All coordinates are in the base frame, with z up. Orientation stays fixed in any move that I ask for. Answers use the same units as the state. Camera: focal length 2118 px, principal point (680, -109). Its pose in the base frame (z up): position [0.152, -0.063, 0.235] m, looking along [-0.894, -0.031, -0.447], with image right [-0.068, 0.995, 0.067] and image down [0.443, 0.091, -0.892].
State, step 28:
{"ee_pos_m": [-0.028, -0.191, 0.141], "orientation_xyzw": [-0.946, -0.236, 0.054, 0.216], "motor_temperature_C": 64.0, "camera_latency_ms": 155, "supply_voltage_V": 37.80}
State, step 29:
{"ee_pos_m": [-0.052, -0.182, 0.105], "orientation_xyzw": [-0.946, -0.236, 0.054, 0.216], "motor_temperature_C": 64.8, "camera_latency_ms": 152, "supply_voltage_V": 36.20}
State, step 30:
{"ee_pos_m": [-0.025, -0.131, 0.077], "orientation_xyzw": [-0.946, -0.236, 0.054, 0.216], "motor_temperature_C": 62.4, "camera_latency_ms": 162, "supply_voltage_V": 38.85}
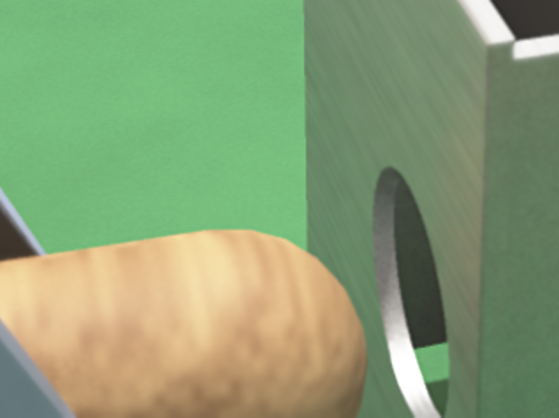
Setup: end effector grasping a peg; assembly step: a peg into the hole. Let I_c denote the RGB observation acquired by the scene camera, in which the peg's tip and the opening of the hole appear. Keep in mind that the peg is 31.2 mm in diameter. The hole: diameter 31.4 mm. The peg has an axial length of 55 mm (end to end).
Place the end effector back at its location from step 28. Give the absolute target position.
[-0.028, -0.191, 0.141]
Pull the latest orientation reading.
[-0.946, -0.236, 0.054, 0.216]
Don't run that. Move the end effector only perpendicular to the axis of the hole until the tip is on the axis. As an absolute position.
[-0.032, -0.134, 0.076]
